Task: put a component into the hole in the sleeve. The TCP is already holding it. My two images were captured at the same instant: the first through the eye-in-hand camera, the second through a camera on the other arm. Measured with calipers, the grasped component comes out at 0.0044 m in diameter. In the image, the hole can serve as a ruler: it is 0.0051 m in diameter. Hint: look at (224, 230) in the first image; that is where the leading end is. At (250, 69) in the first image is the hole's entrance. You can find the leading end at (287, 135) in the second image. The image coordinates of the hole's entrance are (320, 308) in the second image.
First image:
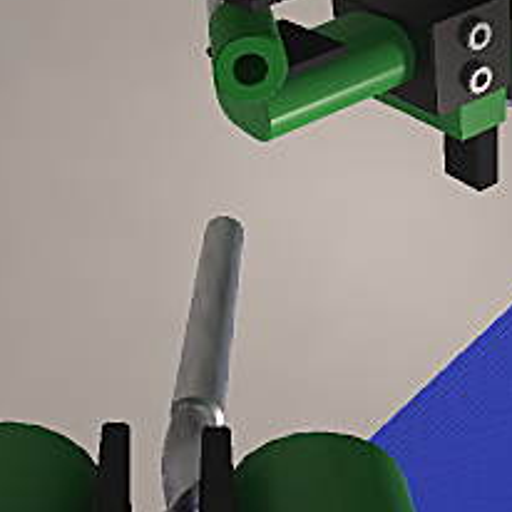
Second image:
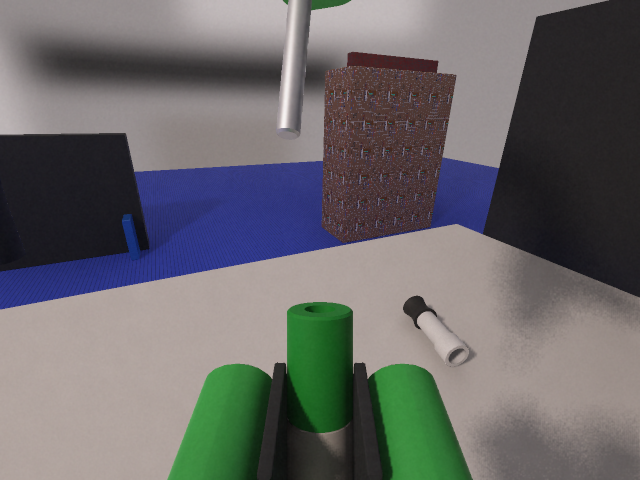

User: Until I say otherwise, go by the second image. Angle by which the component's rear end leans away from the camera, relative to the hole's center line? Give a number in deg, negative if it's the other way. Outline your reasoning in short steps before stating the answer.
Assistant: Leading end at (287, 135)
20 mm back along its center line: (297, 32)
If it were straight, that would be at (287, 23)
The difference has a component of 8.2 px away from the camera
At about 3.6 px/mm, that's 8.2 / 3.6 = 2.3 mm
Its rear end leans asin(2.3 / 20) = 7° that way, so its leading end points toward the camera
=> 7
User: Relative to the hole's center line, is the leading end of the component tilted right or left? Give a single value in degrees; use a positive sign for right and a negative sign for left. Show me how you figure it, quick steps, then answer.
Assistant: Leading end at (287, 135)
20 mm back along its center line: (297, 32)
If it were straight, that would be at (287, 23)
The difference has a component of 9.3 px right
At about 5.49 px/mm, that's 9.3 / 5.49 = 1.7 mm
Its rear end leans asin(1.7 / 20) = 5° that way, so its leading end points left
=> -5
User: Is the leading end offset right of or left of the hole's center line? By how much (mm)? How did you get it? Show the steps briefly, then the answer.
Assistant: Leading end at (287, 135), hole at (320, 308)
Gap along the axis ≈ 29.9 mm
Pushed straight in, it lands at (288, 300)
Its miss has a component of 31.5 px left
Scale that way ≈ 5.79 px/mm
Offset = 31.5 / 5.79 = 5.4 mm
=> 5.4 mm left
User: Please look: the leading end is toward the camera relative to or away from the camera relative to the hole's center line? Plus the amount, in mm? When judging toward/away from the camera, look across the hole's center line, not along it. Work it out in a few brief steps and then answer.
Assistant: The second image: leading end at (287, 135), hole at (320, 308)
The first image: leading end at (224, 230), hole at (250, 69)
Let g be the gap along the axis, d the offset away from the second image's camera, and s the offset to the right in the second image
s ≈ -5.4 mm
In the second image it looks 30.5 mm out along the axis: 0.97 g + 0.24 d + 0.01 s = 30.5
In the first image it looks -6.4 mm across the axis (right is positive): -1.0 d - 0.03 s = -6.4
Solving: g = 29.9 mm, d = 6.6 mm
=> 6.6 mm away
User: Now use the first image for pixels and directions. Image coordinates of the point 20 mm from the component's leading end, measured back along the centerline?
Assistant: (207, 348)
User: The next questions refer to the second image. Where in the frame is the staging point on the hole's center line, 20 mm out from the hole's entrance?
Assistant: (320, 185)
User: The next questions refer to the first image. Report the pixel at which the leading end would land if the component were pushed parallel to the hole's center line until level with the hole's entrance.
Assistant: (214, 112)
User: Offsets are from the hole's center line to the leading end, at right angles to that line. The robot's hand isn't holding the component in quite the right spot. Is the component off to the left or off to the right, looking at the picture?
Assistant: It's off to the left.
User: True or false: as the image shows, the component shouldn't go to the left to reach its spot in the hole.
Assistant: True
